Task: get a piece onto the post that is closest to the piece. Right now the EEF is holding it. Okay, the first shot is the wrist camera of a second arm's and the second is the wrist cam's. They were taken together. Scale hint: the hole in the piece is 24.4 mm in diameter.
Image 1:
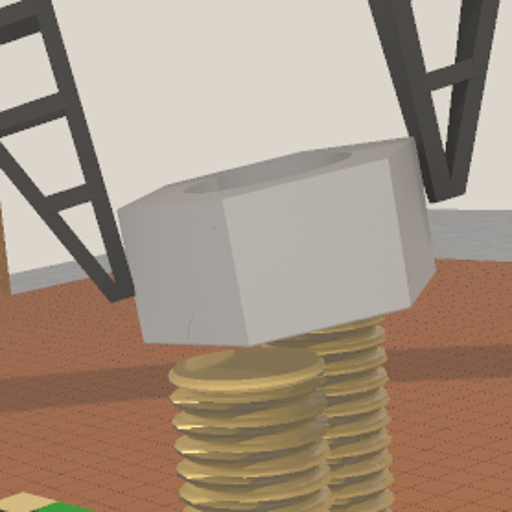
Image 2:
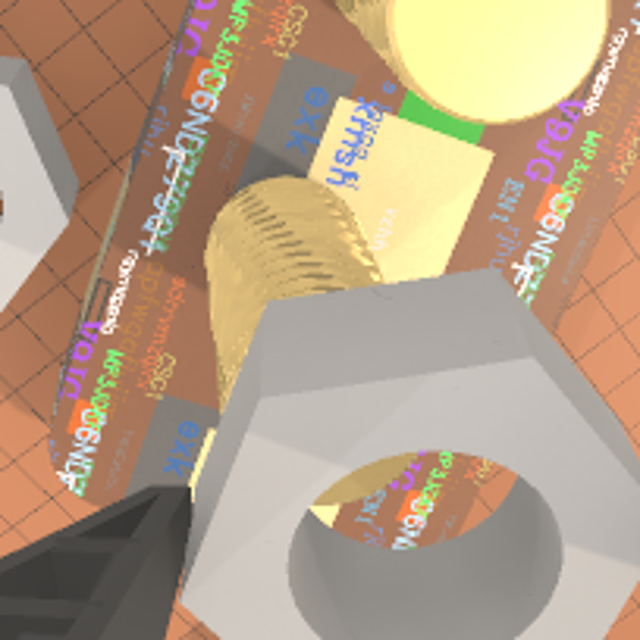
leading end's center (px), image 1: [289, 308]
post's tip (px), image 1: [245, 363]
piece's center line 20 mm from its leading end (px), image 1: [266, 175]
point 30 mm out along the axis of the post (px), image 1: [230, 162]
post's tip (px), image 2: [330, 419]
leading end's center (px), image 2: [407, 452]
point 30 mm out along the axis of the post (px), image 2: [376, 584]
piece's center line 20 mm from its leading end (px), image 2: [426, 565]
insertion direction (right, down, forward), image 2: [-0.21, -0.32, 0.92]
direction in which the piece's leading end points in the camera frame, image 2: [-0.10, -0.33, 0.94]
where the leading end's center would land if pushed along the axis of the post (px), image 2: [393, 417]
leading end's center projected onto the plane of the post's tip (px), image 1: [292, 358]
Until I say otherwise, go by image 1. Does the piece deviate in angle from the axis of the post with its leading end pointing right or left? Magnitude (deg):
right, 6.2°
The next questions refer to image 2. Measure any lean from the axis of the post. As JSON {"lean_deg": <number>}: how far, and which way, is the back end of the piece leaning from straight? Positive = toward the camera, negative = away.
{"lean_deg": 1.6}
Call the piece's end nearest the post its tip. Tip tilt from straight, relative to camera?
1.6° away from the camera.
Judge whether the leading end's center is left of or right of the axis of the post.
right
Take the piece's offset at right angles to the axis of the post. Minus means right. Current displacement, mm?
-6.6 mm
